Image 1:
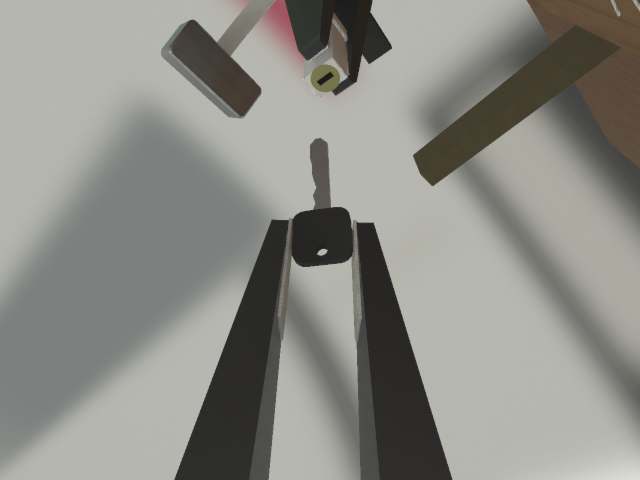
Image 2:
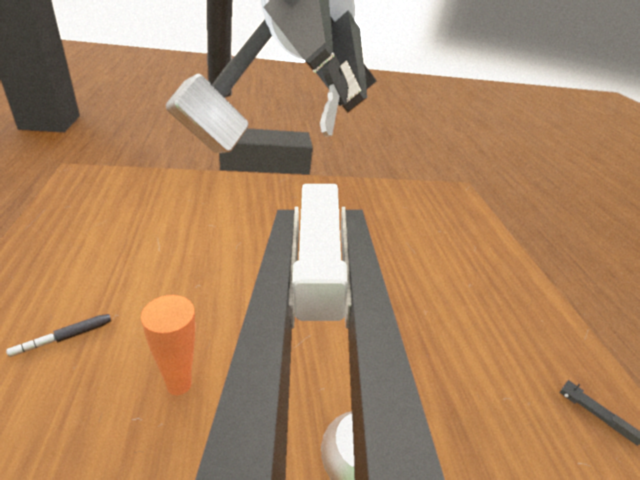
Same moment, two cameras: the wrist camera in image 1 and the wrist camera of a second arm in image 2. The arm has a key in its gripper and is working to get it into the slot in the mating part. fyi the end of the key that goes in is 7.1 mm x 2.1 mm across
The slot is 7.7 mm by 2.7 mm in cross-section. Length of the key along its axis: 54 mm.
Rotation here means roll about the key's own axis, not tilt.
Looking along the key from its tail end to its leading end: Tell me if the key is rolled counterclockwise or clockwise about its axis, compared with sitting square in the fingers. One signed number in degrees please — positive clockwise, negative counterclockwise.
-12

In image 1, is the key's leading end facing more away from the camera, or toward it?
Away
